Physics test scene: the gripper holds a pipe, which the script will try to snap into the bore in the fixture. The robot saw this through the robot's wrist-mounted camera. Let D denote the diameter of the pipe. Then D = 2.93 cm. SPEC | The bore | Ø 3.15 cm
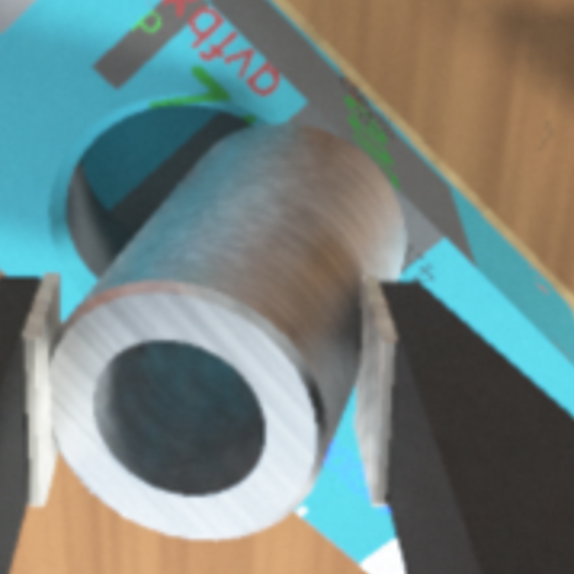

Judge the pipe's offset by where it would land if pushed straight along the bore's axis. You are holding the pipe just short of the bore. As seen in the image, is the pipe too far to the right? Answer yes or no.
Yes
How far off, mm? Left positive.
-13.7 mm
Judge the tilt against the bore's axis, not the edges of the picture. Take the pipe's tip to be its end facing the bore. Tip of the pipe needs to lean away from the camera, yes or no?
No
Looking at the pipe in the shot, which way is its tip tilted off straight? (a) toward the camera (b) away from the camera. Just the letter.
b
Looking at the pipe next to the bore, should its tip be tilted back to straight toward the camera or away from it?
Its tip should be tilted back toward the camera.
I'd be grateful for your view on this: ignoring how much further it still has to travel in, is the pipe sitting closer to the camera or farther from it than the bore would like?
closer
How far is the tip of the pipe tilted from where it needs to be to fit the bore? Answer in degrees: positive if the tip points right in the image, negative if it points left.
+16°
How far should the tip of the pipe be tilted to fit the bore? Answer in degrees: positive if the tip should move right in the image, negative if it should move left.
-16°
